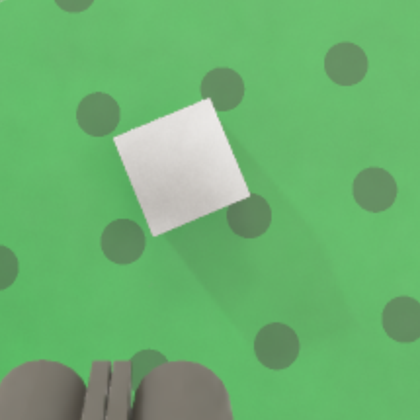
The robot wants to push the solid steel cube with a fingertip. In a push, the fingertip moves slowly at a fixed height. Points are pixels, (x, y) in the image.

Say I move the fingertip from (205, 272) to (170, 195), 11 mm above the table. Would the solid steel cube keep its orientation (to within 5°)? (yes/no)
no
